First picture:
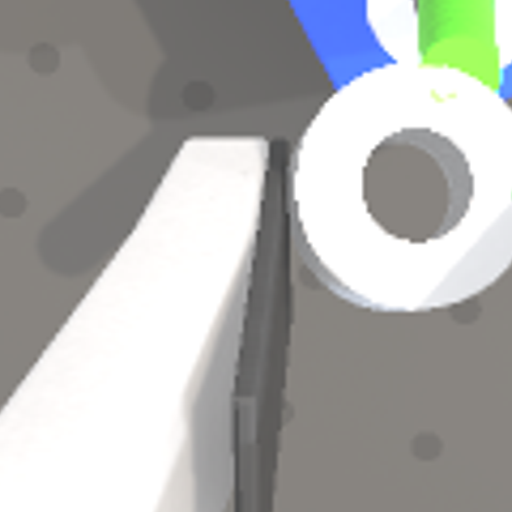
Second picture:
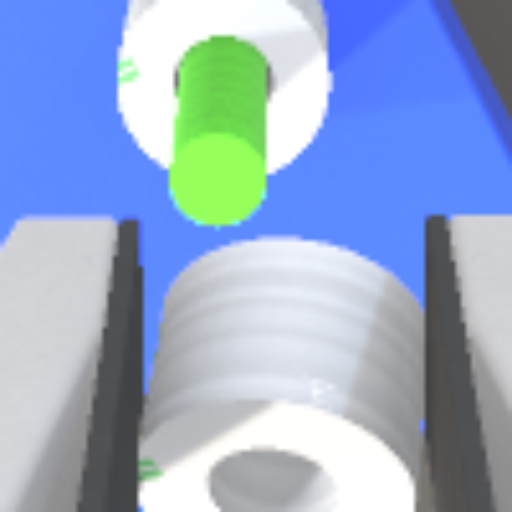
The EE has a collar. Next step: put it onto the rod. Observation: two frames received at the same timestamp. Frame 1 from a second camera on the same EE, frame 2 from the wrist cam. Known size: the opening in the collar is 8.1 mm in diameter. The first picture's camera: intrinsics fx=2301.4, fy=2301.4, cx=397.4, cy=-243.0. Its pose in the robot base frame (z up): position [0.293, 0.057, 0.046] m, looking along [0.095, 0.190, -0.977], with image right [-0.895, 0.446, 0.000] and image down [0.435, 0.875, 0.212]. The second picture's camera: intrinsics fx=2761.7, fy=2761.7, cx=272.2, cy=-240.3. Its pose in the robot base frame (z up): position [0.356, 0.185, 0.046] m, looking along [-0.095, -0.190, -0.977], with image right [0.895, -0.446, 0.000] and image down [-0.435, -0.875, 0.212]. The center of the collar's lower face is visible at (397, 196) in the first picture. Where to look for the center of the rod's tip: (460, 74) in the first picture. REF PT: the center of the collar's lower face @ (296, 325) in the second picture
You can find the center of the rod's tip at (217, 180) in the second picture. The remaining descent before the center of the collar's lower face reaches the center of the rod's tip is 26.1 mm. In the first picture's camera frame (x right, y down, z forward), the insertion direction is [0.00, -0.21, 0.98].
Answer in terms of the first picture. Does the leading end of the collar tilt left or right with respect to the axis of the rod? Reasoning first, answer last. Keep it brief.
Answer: Leading end at (397, 196)
10 mm back along its center line: (412, 187)
If it were straight, that would be at (396, 251)
The difference has a component of 18.4 px right
At about 13.9 px/mm, that's 18.4 / 13.9 = 1.3 mm
Its tail end leans asin(1.3 / 10) = 7° that way, so its leading end points left
Final answer: left
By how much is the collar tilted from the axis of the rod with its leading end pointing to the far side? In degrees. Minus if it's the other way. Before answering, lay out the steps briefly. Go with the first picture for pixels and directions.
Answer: Leading end at (397, 196)
10 mm back along its center line: (412, 187)
If it were straight, that would be at (396, 251)
The difference has a component of 57.5 px to the near side
At about 12.99 px/mm, that's 57.5 / 12.99 = 4.4 mm
Its tail end leans asin(4.4 / 10) = 26° that way, so its leading end points to the far side
Final answer: 26
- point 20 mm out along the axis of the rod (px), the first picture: (467, 163)
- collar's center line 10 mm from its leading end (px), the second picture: (278, 454)
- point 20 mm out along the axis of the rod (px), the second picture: (211, 290)
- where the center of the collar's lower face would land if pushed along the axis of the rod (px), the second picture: (293, 178)
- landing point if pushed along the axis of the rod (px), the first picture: (397, 77)
